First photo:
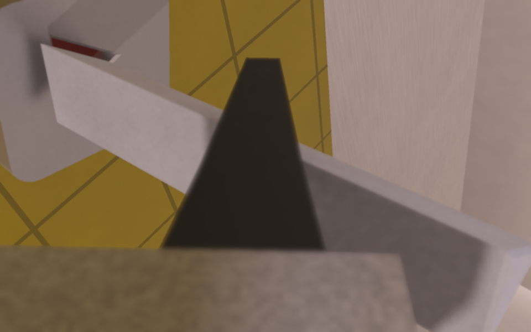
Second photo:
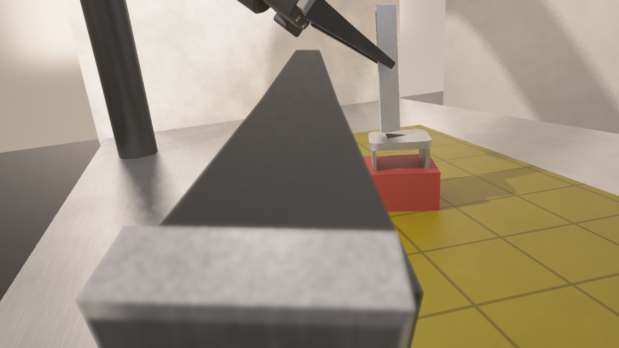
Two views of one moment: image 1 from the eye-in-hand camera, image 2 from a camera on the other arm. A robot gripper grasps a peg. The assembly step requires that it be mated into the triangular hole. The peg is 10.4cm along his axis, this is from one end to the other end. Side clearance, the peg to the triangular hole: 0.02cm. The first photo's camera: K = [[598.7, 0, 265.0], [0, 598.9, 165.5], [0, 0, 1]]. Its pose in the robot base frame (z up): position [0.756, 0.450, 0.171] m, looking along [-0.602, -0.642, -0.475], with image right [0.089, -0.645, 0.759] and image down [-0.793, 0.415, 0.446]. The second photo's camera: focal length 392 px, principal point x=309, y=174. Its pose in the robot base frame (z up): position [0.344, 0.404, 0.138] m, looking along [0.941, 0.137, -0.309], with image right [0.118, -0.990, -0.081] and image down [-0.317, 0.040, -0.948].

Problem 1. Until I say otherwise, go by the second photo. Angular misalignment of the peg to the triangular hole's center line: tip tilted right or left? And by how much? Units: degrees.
right, 1 degree

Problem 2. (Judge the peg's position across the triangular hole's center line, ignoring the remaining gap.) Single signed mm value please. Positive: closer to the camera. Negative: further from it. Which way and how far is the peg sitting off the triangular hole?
-1

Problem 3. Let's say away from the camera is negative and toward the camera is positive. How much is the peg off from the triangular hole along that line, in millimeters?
-1 mm

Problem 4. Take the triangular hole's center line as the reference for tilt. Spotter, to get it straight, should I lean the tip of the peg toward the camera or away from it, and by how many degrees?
Away from the camera, 6°

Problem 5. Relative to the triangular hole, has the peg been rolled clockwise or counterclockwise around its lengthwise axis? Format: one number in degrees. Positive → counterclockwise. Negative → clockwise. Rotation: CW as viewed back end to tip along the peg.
0

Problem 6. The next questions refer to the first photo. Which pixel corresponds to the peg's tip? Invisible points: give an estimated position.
x=68, y=75

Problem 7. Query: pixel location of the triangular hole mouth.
x=79, y=69

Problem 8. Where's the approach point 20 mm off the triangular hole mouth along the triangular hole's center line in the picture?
x=133, y=102

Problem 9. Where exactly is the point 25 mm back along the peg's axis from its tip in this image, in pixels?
x=138, y=108

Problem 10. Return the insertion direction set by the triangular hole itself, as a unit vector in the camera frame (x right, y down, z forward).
[-0.76, -0.45, 0.47]

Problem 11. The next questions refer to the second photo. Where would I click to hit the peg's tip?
x=387, y=131

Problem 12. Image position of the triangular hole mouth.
x=393, y=135

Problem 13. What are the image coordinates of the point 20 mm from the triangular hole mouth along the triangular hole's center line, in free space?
x=393, y=112

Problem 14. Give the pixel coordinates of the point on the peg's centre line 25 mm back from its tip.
x=386, y=102

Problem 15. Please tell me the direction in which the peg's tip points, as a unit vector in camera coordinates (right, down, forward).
[0.08, 0.98, 0.20]

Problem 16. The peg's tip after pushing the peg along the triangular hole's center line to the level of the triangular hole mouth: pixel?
x=387, y=135

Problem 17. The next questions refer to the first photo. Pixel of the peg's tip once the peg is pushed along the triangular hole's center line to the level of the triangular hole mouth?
x=59, y=70
